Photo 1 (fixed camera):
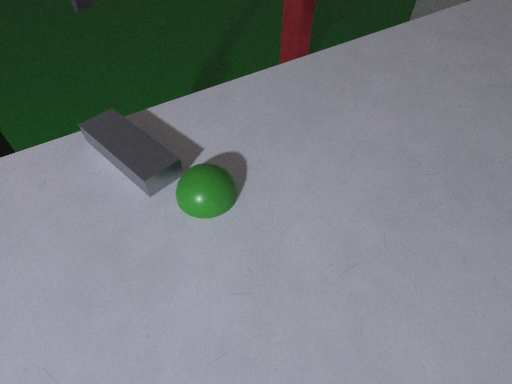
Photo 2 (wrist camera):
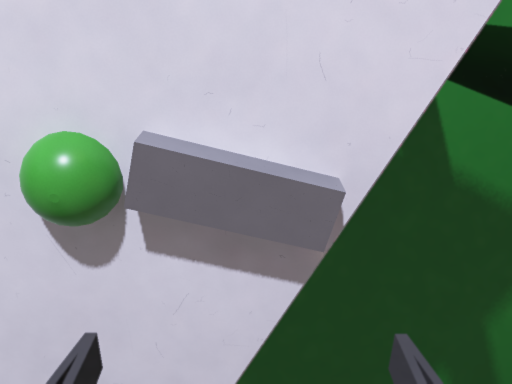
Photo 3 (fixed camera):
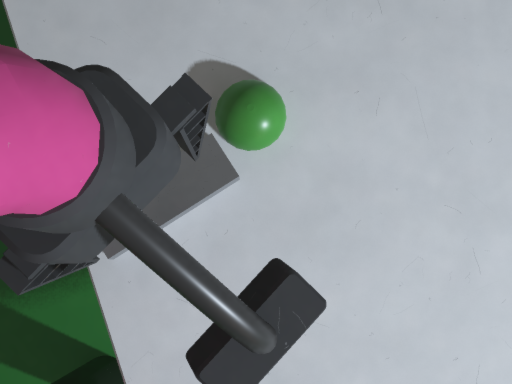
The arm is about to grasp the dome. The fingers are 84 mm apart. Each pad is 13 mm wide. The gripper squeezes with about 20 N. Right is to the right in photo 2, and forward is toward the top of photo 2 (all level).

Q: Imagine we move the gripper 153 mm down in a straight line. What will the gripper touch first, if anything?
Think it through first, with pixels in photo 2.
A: Path of the gripper's tip: (246, 351) to (248, 165)
Height above the table: 166 mm to 13 mm
After 144 mm, a finger hits the steel bar at (170, 160).
Answer: The steel bar
